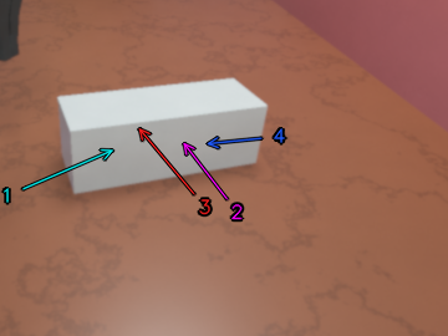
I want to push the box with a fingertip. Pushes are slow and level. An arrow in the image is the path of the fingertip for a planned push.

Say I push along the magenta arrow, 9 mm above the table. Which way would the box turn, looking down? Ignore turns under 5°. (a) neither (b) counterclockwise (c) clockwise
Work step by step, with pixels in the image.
The push goes from (226, 198) to (184, 143).
In the image, it goes mostly up.
The center of mass is at (160, 131). Projected to the push's height, it's at (159, 150).
The push's line passes right of the center of mass.
Pushing up, right of the center of mass, turns it counterclockwise.
Answer: b
